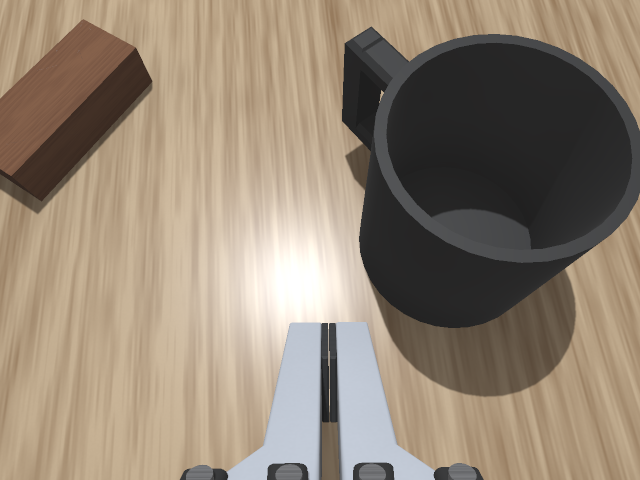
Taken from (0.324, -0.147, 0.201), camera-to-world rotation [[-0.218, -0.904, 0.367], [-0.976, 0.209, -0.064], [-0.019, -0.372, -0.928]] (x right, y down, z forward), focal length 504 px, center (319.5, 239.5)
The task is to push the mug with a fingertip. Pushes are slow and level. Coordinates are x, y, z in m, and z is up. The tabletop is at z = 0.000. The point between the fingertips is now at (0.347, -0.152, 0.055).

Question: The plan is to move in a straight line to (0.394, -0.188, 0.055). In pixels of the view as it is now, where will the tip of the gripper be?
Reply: (405, 186)

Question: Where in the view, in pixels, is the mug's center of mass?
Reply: (454, 195)

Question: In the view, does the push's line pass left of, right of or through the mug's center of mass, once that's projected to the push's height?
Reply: Left of it

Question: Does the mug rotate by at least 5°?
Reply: Yes.

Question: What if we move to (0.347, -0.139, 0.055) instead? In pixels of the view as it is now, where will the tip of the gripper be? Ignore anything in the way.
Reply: (284, 363)

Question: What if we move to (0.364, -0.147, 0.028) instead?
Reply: (303, 321)

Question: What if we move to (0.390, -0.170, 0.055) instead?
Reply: (352, 207)

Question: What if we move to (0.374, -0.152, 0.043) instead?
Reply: (310, 278)

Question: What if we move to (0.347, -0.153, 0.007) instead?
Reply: (330, 373)

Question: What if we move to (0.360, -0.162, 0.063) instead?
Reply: (352, 294)

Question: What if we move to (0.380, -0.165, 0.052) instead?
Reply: (344, 243)
